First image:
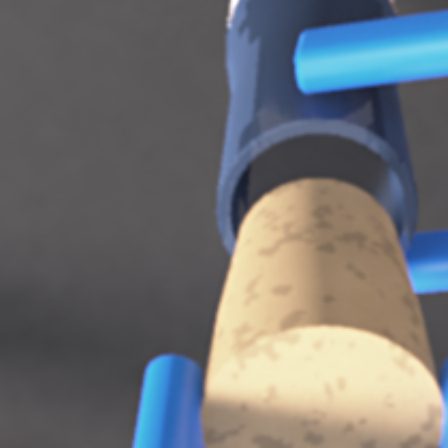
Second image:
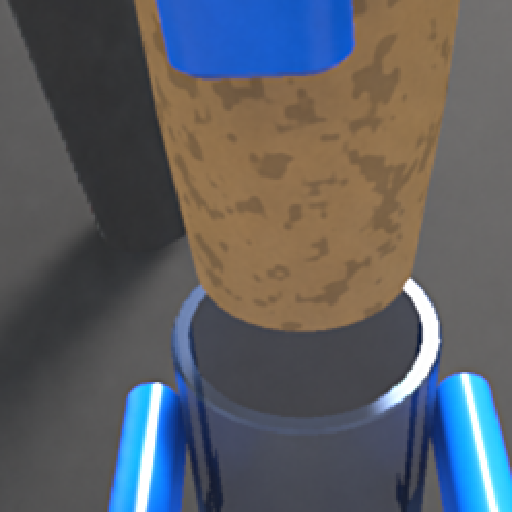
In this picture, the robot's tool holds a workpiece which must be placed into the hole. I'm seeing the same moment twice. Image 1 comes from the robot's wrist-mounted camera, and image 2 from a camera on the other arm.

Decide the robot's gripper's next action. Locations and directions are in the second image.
It's lined up and straight, so slide it straight in.
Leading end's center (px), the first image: [317, 251]
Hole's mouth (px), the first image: [317, 215]
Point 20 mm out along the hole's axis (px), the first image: [319, 287]
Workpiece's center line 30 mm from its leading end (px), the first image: [321, 380]
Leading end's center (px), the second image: [304, 256]
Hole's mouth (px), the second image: [305, 329]
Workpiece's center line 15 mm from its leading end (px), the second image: [301, 131]
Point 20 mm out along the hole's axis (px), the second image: [301, 181]
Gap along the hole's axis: 10.5 mm
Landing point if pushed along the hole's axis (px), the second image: [306, 328]
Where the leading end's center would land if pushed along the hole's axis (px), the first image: [316, 215]
